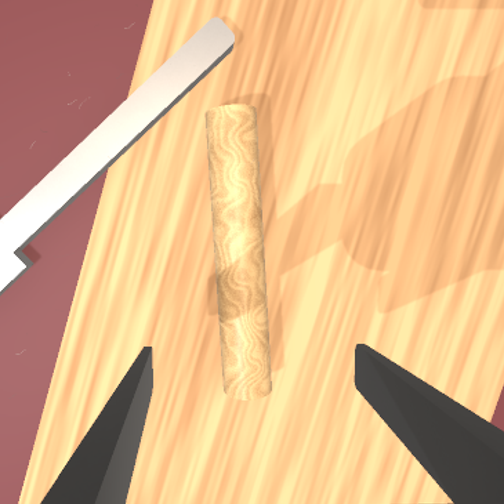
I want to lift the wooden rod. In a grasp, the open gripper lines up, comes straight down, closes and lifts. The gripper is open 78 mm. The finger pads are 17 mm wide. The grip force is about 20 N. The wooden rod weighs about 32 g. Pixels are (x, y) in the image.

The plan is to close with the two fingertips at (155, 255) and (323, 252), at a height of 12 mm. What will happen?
It's held firmly, and lifts cleanly.
